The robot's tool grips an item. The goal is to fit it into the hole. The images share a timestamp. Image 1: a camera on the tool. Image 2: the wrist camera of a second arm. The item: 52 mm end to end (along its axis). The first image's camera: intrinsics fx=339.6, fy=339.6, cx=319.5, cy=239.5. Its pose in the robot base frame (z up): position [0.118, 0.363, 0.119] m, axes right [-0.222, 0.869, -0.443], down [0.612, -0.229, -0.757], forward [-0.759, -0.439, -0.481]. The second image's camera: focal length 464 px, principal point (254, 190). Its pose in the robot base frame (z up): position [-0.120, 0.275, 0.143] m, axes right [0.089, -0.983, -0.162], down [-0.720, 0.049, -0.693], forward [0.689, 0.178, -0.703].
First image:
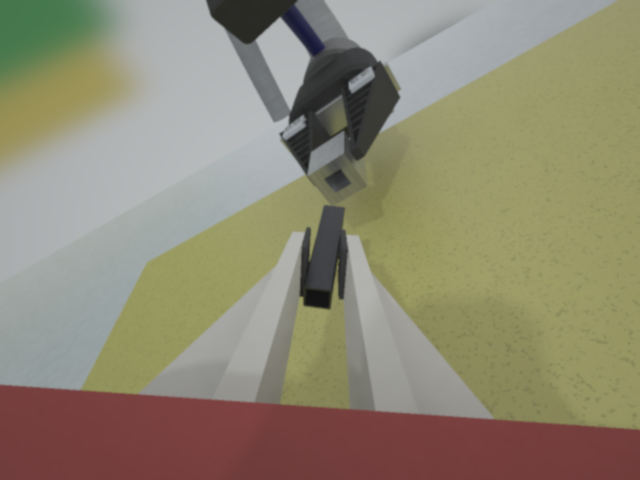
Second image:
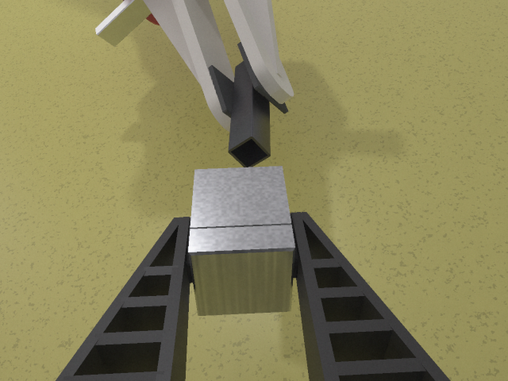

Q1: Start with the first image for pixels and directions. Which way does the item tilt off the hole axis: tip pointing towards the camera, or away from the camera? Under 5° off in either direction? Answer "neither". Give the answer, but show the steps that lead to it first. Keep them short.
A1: Tip at (333, 215)
50 mm back along its center line: (318, 293)
If it were straight, that would be at (331, 296)
The difference has a component of 1.7 px towards the camera
At about 1.92 px/mm, that's 1.7 / 1.92 = 0.9 mm
Its back end leans asin(0.9 / 50) = 1° that way, so its tip points away from the camera
Answer: neither
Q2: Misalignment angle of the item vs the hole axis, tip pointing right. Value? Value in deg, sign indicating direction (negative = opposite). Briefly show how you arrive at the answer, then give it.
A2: Tip at (333, 215)
50 mm back along its center line: (318, 293)
If it were straight, that would be at (331, 296)
The difference has a component of 13.0 px left
At about 2.84 px/mm, that's 13.0 / 2.84 = 4.6 mm
Its back end leans asin(4.6 / 50) = 5° that way, so its tip points right
Answer: 5
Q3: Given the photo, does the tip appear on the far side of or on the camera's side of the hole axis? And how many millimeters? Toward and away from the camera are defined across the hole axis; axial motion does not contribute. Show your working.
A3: The first image: tip at (333, 215), hole at (337, 181)
The second image: tip at (249, 153), hole at (239, 200)
Let g be the gap along the axis, d the offset away from the first image's camera, and s the offset to the right in the first image
s ≈ -1.6 mm
In the first image it looks 15.5 mm out along the axis: 0.49 g + 0.87 d + 0.01 s = 15.5
In the second image it looks 14.7 mm out along the axis: 0.66 g - 0.61 d - 0.43 s = 14.7
Solving: g = 24.8 mm, d = 3.9 mm
Answer: far side, 3.9 mm
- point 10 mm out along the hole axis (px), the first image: (337, 191)
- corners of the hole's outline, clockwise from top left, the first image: (323, 178), (340, 168), (351, 183), (335, 193)
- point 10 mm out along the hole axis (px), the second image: (239, 177)
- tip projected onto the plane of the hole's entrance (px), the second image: (253, 206)
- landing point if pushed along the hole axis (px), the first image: (334, 187)
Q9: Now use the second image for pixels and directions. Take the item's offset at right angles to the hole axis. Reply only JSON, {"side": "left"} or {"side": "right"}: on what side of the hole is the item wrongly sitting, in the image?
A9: {"side": "right"}
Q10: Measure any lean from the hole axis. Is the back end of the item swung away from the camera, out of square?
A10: No
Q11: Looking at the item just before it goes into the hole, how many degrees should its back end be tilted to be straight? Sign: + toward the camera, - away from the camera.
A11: -4°
